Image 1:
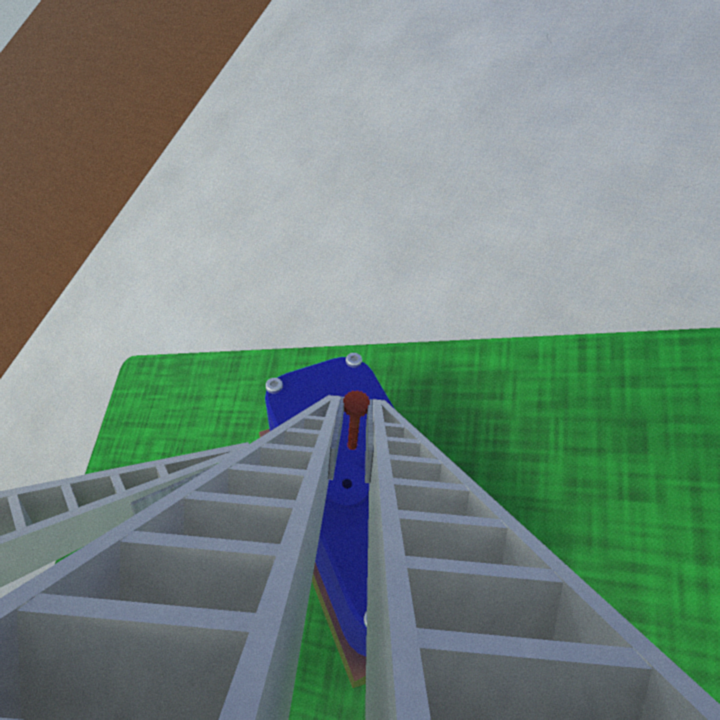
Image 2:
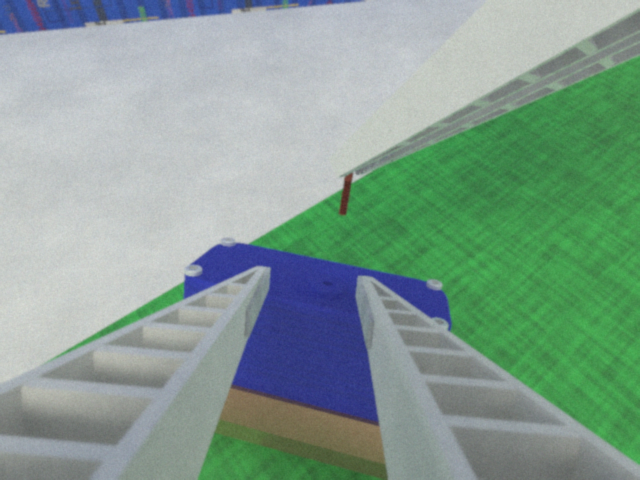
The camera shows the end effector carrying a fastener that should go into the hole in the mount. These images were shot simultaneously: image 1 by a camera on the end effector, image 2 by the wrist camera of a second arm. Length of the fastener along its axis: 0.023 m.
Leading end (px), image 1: [352, 445]
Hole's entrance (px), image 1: [347, 483]
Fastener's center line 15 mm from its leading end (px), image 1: [354, 418]
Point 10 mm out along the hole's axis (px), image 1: [348, 469]
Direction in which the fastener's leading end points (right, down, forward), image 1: [-0.06, 0.63, 0.78]
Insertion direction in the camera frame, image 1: [-0.06, 0.63, 0.78]
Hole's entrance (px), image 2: [327, 283]
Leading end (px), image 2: [342, 214]
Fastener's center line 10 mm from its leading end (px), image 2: [347, 186]
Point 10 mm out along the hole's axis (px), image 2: [331, 258]
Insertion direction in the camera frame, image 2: [-0.14, 0.93, 0.34]
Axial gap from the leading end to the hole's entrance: 28 mm
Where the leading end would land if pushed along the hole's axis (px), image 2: [331, 283]
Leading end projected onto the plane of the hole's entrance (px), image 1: [348, 487]
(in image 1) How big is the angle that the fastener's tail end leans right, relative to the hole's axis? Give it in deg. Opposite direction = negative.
0
